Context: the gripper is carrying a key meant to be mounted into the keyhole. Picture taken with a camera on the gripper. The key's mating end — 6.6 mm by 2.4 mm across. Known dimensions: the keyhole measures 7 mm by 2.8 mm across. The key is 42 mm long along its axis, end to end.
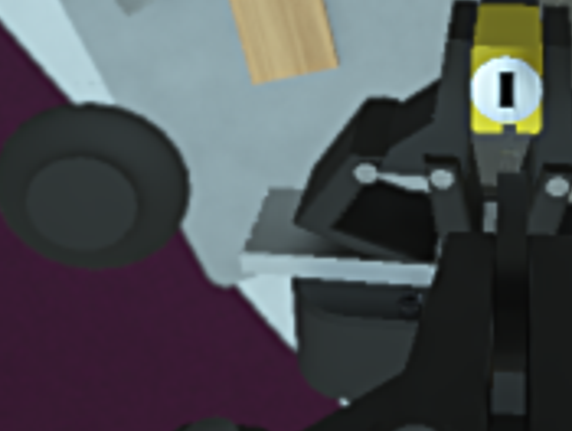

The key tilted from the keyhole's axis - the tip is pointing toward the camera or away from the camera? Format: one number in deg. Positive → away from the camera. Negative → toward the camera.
-2

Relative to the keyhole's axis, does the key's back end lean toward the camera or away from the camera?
away

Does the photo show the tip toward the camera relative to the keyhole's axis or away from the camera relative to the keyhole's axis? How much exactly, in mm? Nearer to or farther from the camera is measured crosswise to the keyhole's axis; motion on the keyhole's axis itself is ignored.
toward, 1.1 mm

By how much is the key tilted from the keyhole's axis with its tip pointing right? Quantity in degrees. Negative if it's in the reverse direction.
-1

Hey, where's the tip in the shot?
(508, 129)

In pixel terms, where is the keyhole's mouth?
(506, 90)

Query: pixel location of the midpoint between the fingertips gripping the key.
(510, 294)

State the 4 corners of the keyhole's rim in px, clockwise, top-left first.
(498, 71), (514, 72), (514, 108), (498, 108)

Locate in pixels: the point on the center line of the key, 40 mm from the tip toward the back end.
(510, 318)

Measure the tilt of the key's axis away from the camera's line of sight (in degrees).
30°

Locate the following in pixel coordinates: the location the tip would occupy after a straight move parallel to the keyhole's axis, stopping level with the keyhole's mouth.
(510, 84)
